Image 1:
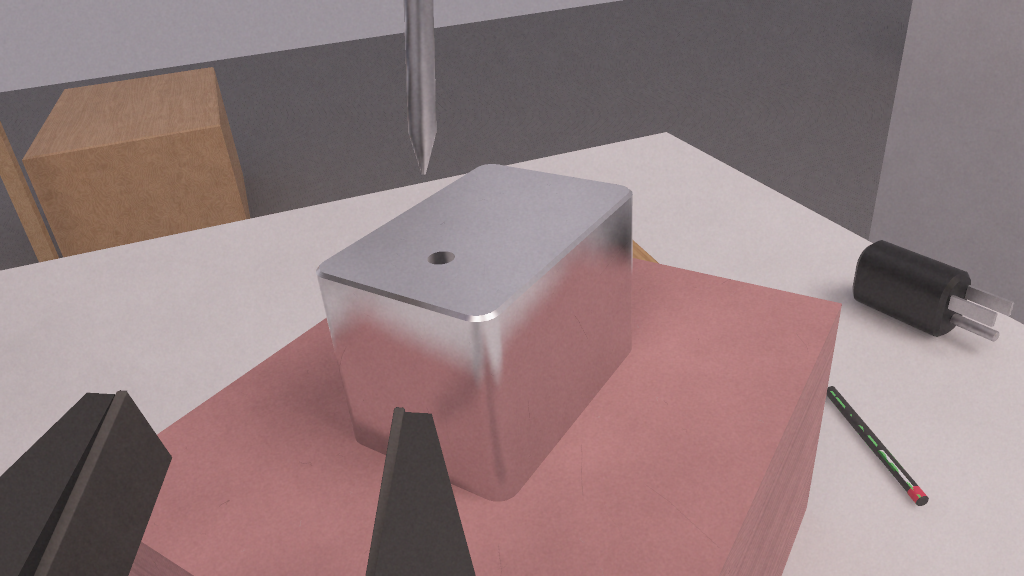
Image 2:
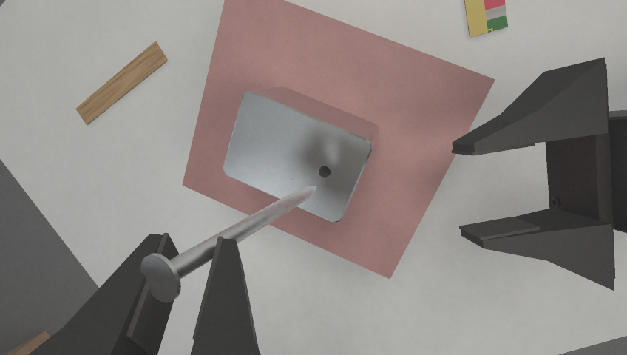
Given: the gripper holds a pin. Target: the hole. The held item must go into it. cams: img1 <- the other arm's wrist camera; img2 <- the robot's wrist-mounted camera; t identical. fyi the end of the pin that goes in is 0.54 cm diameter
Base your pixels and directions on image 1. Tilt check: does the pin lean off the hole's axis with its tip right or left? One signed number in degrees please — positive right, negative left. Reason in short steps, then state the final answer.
Tip at (423, 174)
20 mm back along its center line: (420, 66)
If it were straight, that would be at (408, 70)
The difference has a component of 12.2 px right
At about 5.51 px/mm, that's 12.2 / 5.51 = 2.2 mm
Its tail end leans asin(2.2 / 20) = 6° that way, so its tip points left
=> -6
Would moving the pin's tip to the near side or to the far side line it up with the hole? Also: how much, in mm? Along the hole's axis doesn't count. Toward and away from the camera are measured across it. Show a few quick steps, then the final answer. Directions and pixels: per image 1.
Image 1: tip at (423, 174), hole at (441, 257)
Image 2: tip at (315, 186), hole at (324, 172)
Let g be the gap along the axis, d the offset away from image 1's camera, and s the offset to the right in image 1
s ≈ -1.1 mm
In image 1 it looks 16.5 mm out along the axis: 0.89 g + 0.47 d = 16.5
In image 2 it looks 7.2 mm out along the axis: 0.35 g + 0.78 d - 0.52 s = 7.2
Solving: g = 18.4 mm, d = 0.2 mm
=> 0.2 mm to the near side
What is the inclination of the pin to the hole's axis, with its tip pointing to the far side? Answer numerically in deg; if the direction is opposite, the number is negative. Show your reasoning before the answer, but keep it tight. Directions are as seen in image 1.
If it were straight, the pin would be seen about 69° from end-on
It's seen about 80° from end-on
Its tail end leans 80 - 69 = 11° to the far side, so its tip points to the near side
=> -11
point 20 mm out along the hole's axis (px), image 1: (428, 166)
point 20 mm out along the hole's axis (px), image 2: (314, 185)
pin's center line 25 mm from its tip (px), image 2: (284, 205)
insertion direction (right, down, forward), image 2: [0.23, -0.29, 0.93]
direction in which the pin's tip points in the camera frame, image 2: [0.45, -0.24, 0.86]
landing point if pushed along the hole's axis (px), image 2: (325, 174)
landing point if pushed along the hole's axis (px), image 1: (435, 258)
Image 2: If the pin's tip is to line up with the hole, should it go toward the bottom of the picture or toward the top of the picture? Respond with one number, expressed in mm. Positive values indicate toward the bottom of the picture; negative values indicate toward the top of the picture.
-1.1
